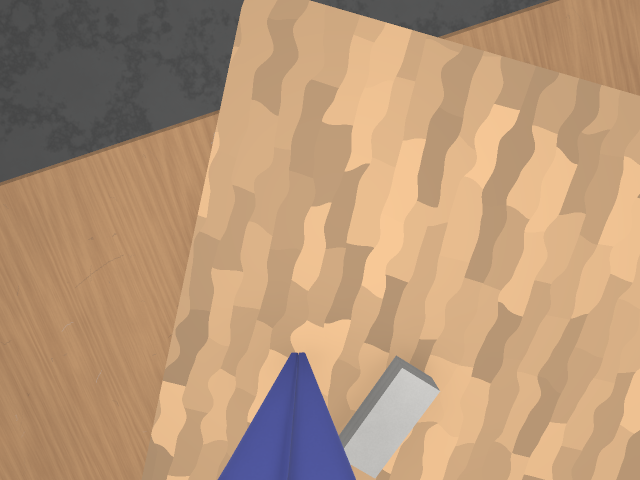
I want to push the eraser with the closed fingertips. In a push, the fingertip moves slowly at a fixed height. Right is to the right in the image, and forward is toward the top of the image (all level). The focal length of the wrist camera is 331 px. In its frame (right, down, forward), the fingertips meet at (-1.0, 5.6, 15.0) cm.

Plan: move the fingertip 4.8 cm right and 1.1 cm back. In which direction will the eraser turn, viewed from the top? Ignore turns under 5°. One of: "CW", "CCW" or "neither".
CW
